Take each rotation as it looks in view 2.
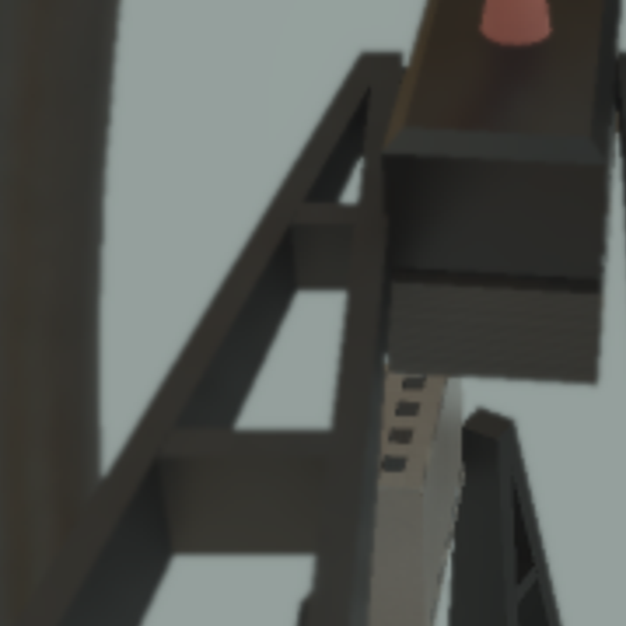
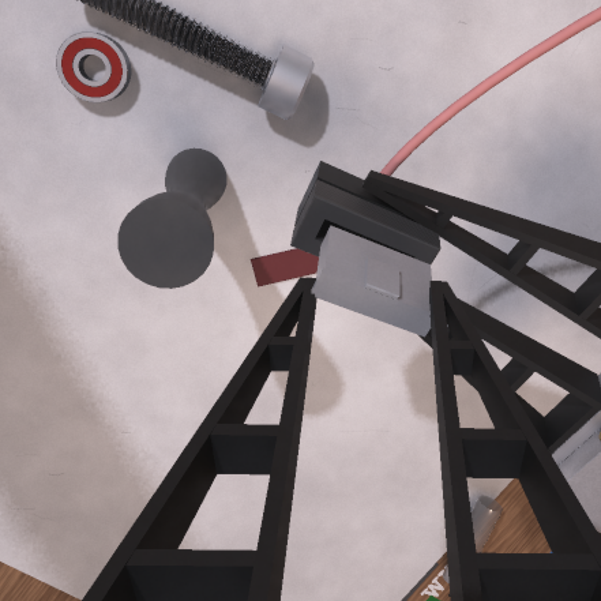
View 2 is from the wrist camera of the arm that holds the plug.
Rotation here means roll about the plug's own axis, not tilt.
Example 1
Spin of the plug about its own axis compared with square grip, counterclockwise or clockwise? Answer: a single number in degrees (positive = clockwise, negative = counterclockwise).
22.9

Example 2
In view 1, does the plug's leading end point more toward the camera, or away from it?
Toward
